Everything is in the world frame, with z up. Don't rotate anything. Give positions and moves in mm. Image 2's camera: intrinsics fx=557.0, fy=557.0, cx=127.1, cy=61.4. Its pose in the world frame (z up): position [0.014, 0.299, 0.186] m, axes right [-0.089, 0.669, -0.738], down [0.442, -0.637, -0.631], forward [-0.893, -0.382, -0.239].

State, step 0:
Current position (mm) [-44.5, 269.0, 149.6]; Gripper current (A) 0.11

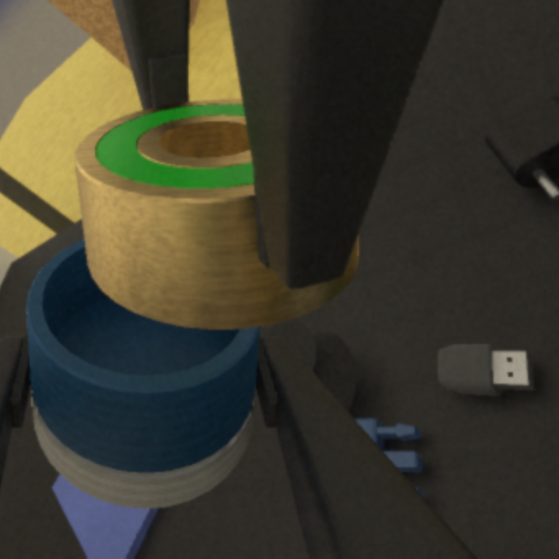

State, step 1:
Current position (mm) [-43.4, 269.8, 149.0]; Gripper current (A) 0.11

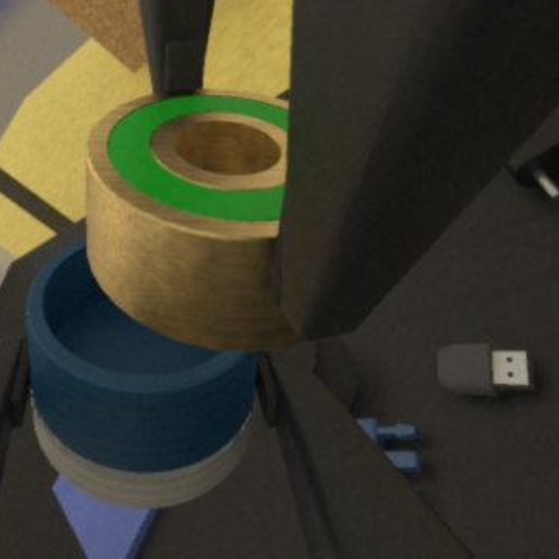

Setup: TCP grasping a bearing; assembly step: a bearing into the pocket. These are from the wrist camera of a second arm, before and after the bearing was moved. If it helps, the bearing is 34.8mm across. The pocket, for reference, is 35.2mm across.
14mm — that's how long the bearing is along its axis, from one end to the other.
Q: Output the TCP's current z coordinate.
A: 149.0 mm
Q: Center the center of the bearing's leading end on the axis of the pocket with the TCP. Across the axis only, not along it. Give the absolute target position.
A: [-60.1, 260.3, 154.9]
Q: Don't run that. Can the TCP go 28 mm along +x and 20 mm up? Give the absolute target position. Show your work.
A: Now at [-43.4, 269.8, 149.0]
Move by [28.0, 0.0, 20.0]
x: -43.4 + 28.0 = -15.4
y: 269.8 + 0.0 = 269.8
z: 149.0 + 20.0 = 169.0
=> [-15.4, 269.8, 169.0]
